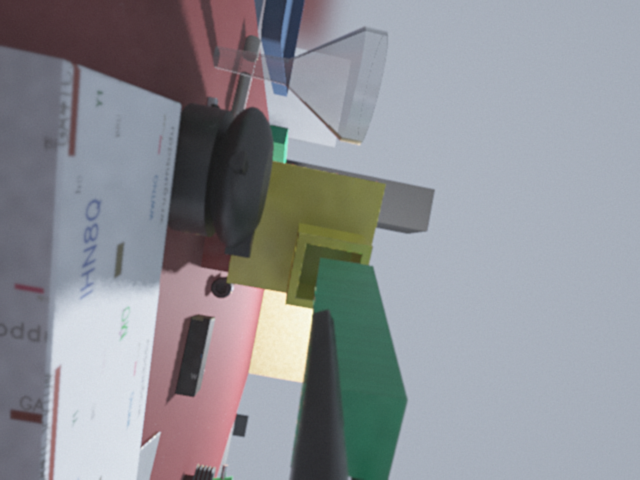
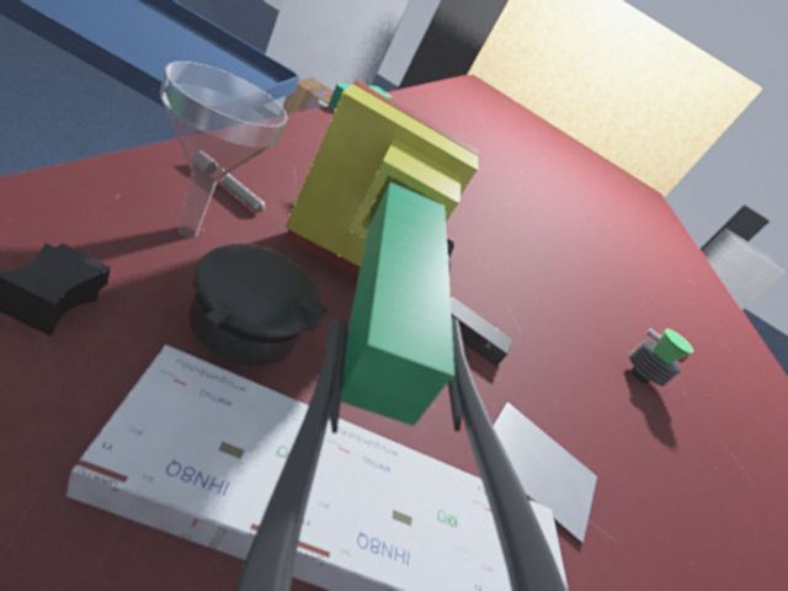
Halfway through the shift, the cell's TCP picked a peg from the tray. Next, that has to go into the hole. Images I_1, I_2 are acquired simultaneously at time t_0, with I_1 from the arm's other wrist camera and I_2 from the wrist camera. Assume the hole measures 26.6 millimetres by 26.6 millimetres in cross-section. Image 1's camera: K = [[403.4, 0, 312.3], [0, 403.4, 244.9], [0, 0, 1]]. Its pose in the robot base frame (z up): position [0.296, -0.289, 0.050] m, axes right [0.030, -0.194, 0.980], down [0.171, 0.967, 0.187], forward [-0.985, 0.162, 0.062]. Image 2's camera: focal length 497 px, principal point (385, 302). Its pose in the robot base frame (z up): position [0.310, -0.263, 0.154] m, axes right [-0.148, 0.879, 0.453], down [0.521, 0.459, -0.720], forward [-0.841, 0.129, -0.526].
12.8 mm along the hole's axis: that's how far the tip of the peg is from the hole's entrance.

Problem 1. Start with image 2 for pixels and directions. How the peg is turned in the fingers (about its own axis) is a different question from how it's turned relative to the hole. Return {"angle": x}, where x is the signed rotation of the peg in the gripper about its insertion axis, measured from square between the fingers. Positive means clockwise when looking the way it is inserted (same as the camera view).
{"angle": 25}
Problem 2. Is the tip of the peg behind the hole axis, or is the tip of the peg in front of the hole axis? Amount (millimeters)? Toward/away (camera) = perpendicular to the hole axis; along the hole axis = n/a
In front, 5 mm
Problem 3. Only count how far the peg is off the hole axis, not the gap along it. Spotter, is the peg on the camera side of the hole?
Yes
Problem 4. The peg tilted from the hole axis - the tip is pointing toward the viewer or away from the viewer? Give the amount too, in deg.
Toward, 5 deg
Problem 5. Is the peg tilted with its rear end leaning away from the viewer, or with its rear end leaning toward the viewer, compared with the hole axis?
Away
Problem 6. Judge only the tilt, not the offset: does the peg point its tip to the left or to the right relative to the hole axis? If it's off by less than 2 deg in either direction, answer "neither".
Left
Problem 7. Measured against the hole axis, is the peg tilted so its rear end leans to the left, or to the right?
Right
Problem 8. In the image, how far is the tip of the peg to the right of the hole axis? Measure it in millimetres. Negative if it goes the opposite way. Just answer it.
2
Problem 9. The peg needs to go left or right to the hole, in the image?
Left
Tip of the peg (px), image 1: (342, 286)
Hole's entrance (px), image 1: (328, 276)
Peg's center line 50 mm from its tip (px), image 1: (344, 344)
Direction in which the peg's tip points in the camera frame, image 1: [0.06, -0.28, 0.96]
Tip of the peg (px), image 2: (405, 218)
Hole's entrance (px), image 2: (401, 217)
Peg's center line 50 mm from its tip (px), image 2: (399, 294)
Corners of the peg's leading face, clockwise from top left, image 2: (390, 182), (444, 206), (418, 251), (367, 230)
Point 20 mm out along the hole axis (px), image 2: (395, 236)
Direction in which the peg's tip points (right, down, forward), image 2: [0.07, -0.62, 0.78]
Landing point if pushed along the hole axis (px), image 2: (408, 207)
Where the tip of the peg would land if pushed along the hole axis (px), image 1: (339, 278)
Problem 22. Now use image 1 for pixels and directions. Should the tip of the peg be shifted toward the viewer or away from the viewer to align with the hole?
Toward
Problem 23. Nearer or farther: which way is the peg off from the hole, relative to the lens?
Farther
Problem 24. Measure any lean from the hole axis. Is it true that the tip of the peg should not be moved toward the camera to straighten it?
Yes
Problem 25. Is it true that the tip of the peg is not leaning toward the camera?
No
